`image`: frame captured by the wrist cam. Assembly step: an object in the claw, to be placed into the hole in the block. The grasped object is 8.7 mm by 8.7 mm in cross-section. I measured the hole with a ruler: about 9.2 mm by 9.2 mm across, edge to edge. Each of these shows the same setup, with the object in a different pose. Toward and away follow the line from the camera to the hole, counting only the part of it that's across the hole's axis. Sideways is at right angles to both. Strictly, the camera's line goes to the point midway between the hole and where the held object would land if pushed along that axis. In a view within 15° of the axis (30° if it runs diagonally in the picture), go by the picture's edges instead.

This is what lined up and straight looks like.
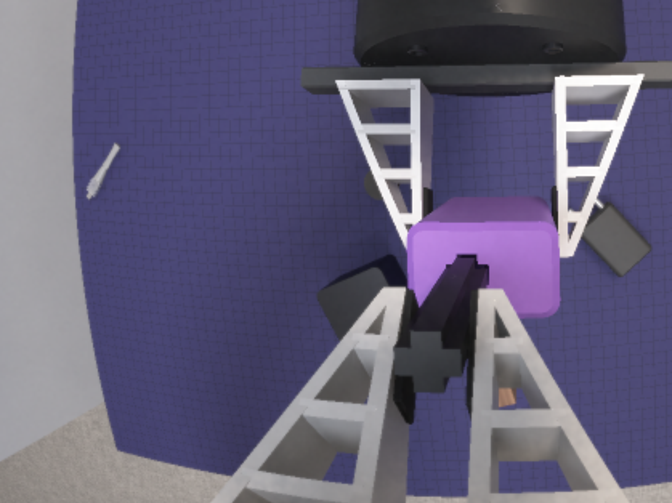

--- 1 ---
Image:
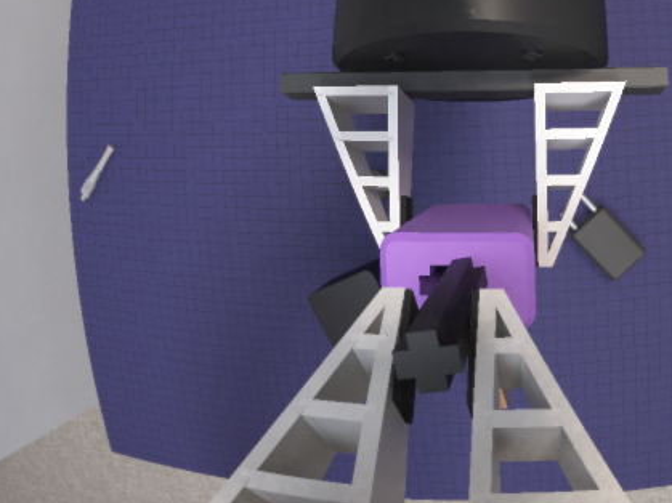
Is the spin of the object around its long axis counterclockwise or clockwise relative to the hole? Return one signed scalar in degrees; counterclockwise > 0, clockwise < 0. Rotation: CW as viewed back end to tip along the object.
9

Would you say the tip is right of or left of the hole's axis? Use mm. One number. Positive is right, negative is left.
3.8

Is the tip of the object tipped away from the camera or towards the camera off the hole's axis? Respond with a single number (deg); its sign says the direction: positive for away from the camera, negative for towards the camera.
0

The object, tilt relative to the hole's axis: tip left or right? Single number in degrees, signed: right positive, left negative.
0

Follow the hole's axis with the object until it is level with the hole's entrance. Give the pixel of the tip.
(466, 277)

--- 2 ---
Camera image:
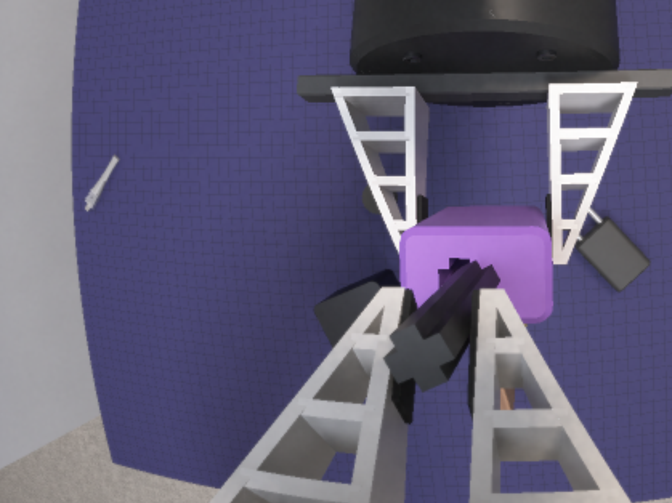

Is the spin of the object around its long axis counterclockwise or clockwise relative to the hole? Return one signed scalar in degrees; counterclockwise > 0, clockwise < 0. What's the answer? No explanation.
28

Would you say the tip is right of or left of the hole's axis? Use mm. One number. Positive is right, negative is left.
4.2

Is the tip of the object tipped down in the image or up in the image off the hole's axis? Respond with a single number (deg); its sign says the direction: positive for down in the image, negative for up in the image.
0

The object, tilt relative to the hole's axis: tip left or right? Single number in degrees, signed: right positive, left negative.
4

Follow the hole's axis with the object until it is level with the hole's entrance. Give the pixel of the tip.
(479, 279)

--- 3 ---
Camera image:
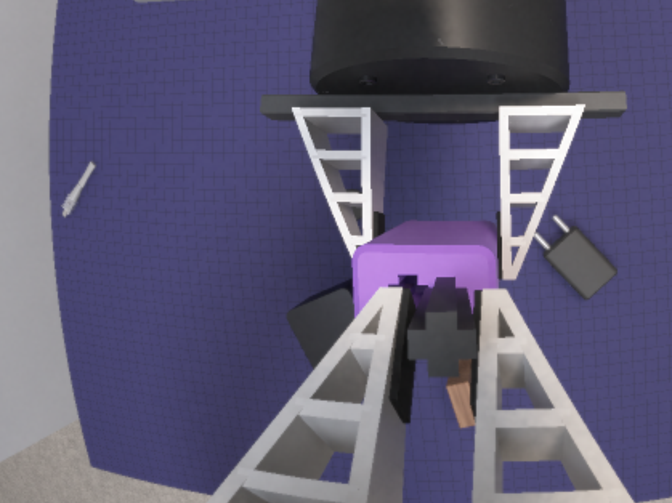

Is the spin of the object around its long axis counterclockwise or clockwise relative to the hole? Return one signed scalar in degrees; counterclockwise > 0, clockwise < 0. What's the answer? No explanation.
0

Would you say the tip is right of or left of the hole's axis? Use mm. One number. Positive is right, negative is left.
9.5

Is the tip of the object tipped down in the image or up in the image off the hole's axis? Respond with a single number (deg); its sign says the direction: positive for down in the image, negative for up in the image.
5

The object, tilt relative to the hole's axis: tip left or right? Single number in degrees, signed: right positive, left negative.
-5

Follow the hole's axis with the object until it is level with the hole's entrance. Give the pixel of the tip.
(450, 288)

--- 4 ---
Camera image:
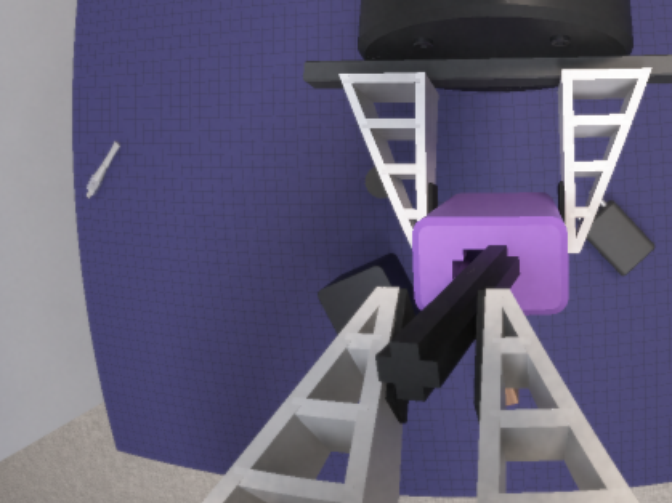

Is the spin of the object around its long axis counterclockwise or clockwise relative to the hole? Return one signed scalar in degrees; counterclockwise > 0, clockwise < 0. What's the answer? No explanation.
1

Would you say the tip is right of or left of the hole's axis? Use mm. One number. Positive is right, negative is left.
5.2

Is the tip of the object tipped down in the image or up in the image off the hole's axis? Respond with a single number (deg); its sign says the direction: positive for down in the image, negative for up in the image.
-5

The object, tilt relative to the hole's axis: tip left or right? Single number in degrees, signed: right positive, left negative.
11

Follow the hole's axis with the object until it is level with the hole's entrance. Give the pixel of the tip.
(499, 264)

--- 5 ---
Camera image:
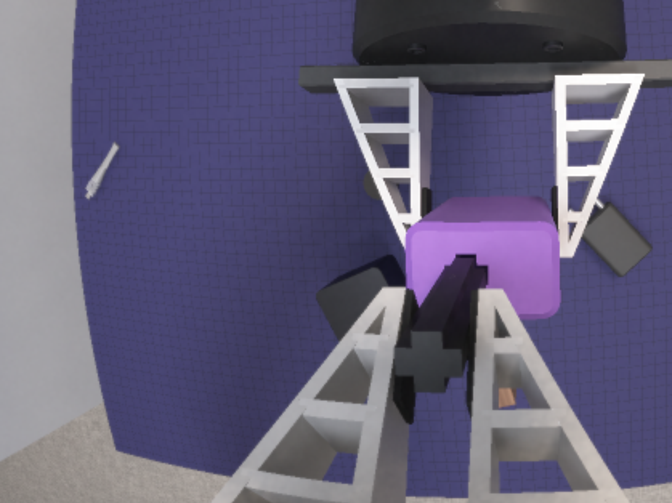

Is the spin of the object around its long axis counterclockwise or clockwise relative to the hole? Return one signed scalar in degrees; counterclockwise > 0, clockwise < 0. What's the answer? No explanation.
0

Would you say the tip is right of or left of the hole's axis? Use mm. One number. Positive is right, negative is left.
-0.2

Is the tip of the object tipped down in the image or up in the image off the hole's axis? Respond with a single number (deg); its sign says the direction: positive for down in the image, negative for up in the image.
0

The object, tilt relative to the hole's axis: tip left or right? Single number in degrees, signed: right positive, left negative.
0

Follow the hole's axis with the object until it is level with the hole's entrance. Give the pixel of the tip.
(465, 276)
